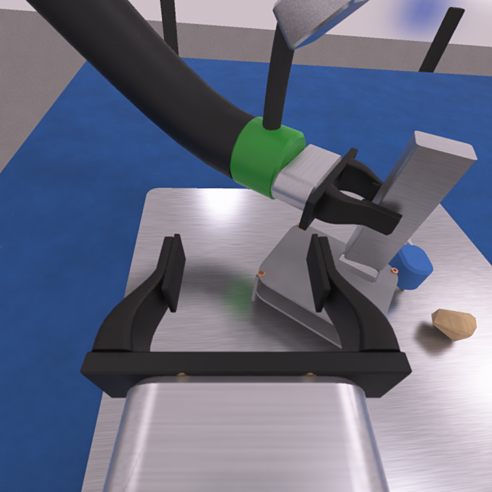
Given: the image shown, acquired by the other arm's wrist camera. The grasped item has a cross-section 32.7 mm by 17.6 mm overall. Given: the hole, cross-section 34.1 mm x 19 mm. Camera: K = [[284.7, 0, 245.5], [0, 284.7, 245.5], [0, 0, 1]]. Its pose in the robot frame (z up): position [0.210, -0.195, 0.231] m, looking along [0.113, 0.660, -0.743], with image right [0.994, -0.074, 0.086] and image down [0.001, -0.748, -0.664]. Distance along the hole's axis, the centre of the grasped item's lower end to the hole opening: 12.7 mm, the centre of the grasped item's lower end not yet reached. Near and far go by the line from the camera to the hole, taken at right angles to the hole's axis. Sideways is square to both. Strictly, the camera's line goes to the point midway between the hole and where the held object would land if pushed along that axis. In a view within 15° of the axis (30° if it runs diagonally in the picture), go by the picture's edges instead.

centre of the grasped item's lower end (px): [363, 256]
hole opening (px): [358, 266]
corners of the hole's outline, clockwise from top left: [343, 251], [380, 269], [374, 283], [336, 264]
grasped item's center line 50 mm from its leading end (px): [394, 214]
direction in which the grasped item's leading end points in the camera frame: [-0.11, 0.63, 0.77]
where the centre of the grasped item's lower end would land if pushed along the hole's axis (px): [358, 266]
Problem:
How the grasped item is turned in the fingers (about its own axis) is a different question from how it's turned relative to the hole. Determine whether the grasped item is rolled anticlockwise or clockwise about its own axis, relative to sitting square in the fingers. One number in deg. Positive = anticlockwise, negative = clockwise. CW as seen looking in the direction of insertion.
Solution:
16
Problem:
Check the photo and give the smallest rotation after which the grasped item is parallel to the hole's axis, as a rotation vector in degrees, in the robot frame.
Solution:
[-3, -1, 0]
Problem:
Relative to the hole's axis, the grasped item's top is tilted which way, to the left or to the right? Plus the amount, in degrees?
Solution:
right, 3°
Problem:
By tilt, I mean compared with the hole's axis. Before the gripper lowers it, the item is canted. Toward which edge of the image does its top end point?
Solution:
Right
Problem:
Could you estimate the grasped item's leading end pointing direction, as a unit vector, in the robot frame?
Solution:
[-0.02, 0.05, -1.00]
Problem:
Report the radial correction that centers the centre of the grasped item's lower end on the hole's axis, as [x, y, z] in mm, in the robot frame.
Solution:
[-0.3, -0.6, 0.0]
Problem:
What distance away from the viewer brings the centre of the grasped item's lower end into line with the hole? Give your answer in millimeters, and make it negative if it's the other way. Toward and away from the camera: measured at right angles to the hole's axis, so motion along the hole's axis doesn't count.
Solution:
-0.6
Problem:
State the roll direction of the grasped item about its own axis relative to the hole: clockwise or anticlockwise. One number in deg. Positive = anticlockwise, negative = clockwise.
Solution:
16
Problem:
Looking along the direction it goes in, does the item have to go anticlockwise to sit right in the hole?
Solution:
No
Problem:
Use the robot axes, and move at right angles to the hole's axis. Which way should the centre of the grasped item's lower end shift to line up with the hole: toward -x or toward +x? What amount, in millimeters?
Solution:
-x, 0.3 mm
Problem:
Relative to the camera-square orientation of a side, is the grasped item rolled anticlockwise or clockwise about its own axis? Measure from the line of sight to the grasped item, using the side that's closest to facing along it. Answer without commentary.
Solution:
anticlockwise
